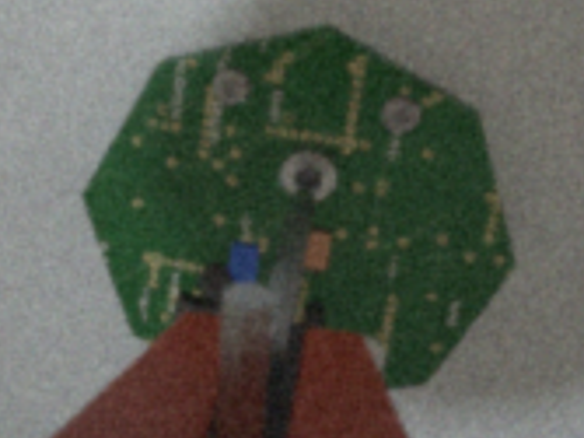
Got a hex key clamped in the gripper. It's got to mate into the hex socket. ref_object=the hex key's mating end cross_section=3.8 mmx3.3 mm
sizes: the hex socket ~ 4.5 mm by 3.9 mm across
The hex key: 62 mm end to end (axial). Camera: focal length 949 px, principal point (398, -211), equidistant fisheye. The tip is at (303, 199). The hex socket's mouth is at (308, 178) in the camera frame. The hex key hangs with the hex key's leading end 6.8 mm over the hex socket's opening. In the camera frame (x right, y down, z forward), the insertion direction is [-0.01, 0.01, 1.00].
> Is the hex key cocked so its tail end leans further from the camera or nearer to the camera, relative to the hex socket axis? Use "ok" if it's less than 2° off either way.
ok
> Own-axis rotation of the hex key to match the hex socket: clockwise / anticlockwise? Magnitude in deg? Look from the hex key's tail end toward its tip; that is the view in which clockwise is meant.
Hard to tell from this view: probably between 18° clockwise and 16° anticlockwise. I'd look again from closer, or from another side.
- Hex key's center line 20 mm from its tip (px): (288, 271)
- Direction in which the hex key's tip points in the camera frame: [0.00, -0.01, 1.00]
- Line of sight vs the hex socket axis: 23°
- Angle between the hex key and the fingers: 2°
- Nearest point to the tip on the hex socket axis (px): (304, 198)
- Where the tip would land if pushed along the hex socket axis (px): (307, 180)
